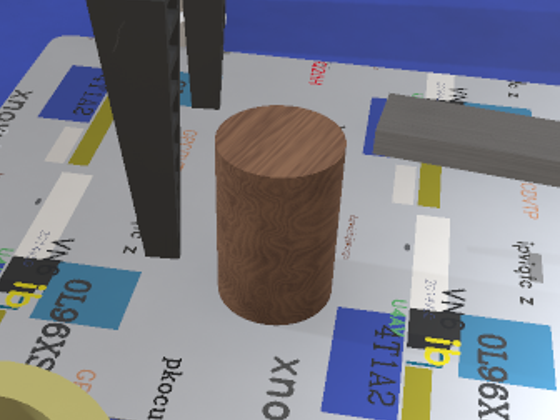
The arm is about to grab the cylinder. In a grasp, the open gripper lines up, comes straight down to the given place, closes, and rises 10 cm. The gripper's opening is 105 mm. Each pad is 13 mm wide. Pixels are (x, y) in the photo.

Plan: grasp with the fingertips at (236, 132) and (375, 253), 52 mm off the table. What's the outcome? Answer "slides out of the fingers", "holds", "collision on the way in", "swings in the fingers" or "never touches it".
holds
